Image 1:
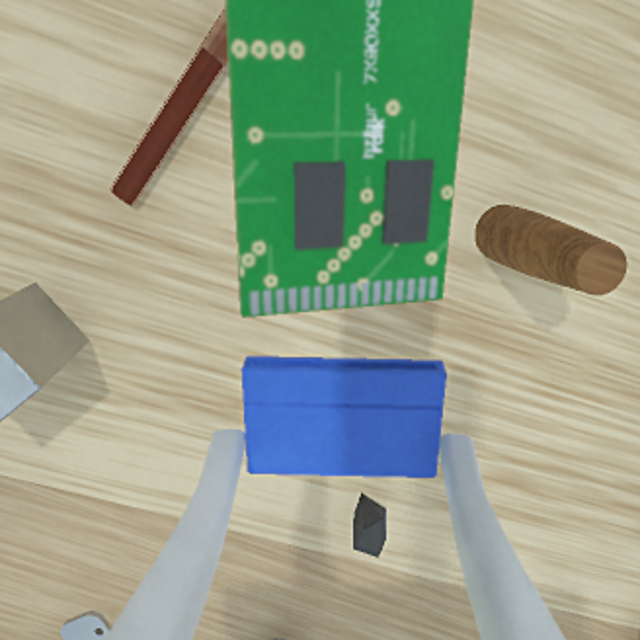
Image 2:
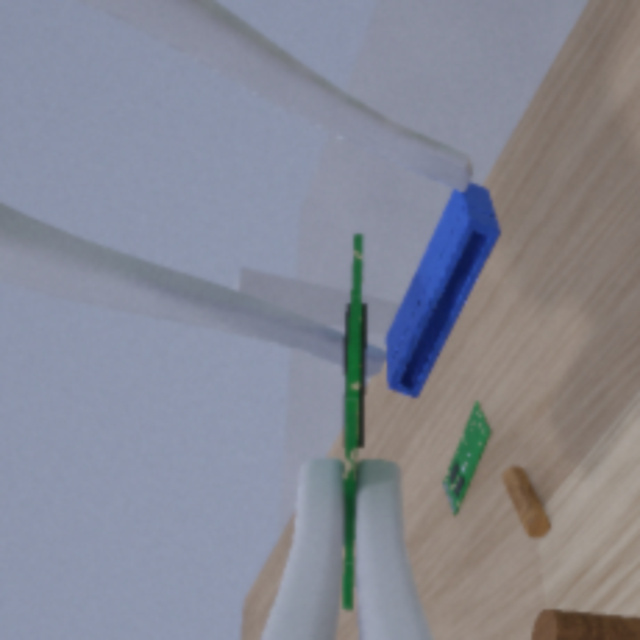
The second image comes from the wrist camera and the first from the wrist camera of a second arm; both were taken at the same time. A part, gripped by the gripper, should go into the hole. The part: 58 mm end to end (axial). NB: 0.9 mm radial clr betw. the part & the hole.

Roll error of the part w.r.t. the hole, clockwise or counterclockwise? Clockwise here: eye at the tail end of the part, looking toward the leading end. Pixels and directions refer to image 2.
counterclockwise
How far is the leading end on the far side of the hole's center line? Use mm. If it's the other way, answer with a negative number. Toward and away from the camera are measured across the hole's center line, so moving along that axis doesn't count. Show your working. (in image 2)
Image 2: leading end at (356, 323), hole at (441, 314)
Image 1: leading end at (345, 307), hole at (344, 364)
Let g be the gap along the axis, d the offset away from image 2's camera, and s the offset to the right in image 2
s ≈ -16.1 mm
In image 2 it looks -1.0 mm out along the axis: 0.44 g + 0.89 d + 0.08 s = -1.0
In image 1 it looks 9.0 mm out along the axis: 0.93 g + 0.17 d + 0.34 s = 9.0
Solving: g = 17.0 mm, d = -8.1 mm
Answer: -8.1
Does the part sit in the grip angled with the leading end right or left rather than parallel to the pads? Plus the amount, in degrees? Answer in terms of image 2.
right, 1°
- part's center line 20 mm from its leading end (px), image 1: (349, 173)
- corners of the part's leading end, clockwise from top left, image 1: (240, 314), (438, 297), (442, 299), (242, 318)
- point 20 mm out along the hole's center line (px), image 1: (346, 260)
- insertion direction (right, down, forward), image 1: [-0.02, 0.86, 0.50]
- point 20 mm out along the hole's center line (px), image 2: (448, 363)
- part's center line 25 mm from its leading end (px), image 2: (354, 393)
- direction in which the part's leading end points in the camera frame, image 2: [0.03, -0.61, 0.79]
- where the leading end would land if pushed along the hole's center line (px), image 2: (357, 283)
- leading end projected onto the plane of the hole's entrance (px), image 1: (343, 403)
